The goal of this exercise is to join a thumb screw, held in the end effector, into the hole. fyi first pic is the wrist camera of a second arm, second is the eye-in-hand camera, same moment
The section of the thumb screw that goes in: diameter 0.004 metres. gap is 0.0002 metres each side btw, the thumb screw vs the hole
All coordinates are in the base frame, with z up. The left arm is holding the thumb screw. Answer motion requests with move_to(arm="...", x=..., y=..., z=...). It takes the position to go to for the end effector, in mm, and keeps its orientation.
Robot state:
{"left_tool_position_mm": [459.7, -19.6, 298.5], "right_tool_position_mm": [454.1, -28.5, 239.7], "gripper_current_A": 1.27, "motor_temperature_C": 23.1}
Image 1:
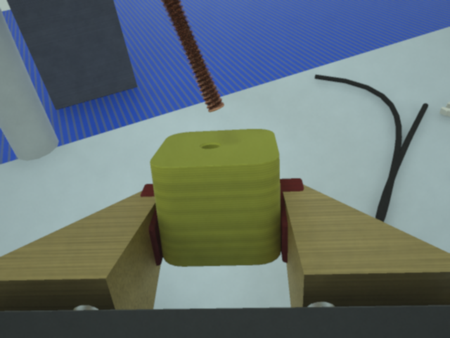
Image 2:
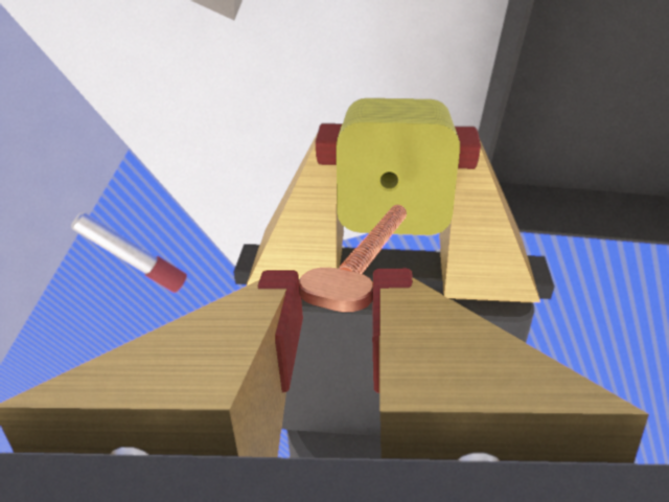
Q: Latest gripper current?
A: 1.27 A
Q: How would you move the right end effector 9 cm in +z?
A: move_to(arm="right", x=454.1, y=-28.5, z=329.7)
